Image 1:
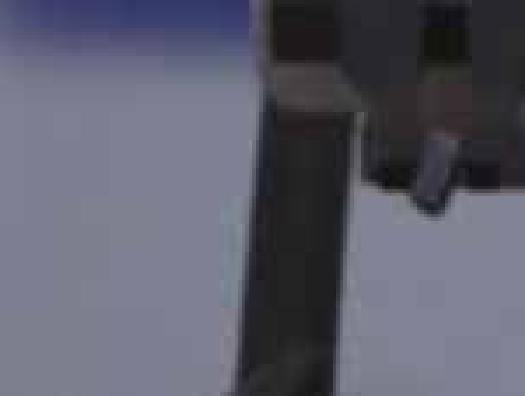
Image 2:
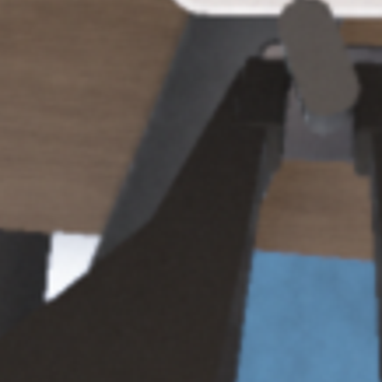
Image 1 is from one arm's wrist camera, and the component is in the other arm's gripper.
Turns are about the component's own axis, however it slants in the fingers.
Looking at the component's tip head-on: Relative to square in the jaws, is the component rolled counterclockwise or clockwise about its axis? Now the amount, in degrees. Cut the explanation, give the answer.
23 degrees clockwise
